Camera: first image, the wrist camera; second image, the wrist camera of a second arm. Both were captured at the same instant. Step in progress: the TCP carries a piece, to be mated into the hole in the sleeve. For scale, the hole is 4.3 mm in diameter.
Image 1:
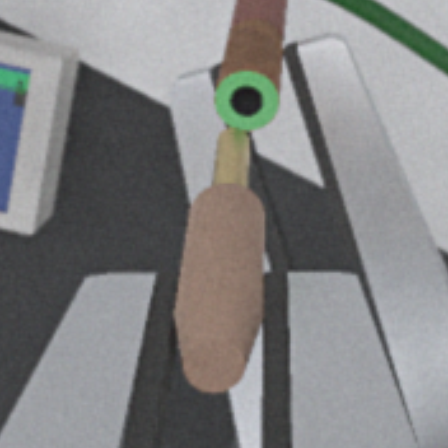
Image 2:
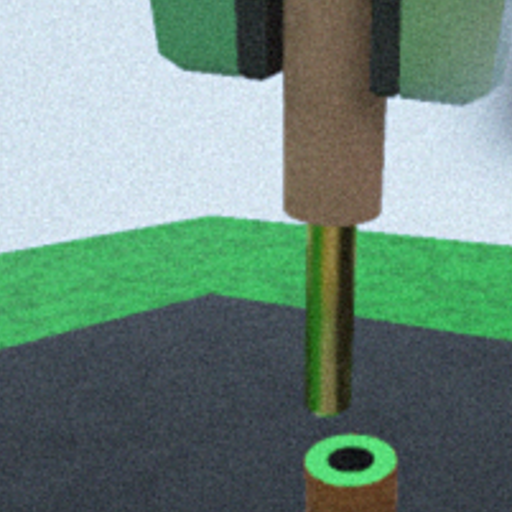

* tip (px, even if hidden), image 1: x=233, y=140
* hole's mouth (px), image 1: x=246, y=101
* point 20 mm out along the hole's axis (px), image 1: x=235, y=178
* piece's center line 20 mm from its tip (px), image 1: x=226, y=226
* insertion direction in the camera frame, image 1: [0.01, -0.28, 0.96]
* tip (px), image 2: x=327, y=408
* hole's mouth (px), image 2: x=350, y=459
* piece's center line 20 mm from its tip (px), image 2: x=333, y=184
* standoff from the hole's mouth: 6.3 mm
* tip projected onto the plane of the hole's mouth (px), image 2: x=328, y=471
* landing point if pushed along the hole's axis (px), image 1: x=237, y=117

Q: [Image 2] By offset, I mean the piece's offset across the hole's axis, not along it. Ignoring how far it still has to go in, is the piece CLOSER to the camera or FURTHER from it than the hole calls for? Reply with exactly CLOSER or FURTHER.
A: CLOSER

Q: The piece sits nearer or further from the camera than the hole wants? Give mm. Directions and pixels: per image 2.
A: Nearer, 1.7 mm.

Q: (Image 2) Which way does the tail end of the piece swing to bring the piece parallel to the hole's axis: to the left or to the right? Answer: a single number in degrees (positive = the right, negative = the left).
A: -2

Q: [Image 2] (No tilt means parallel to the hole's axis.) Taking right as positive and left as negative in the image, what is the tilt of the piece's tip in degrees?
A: -2°

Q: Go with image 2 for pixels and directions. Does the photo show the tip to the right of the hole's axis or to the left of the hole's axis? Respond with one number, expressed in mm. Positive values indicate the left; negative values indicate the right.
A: +2.0

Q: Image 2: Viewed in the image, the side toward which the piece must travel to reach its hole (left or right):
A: Right

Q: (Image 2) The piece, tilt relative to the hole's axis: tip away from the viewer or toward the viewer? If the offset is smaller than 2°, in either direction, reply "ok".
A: ok
